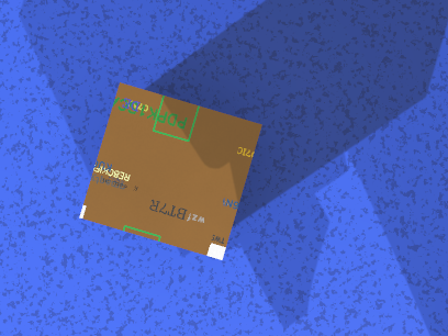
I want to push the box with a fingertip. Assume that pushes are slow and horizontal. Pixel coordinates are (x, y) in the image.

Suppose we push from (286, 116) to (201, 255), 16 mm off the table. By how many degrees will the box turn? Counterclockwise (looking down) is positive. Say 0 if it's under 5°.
-13
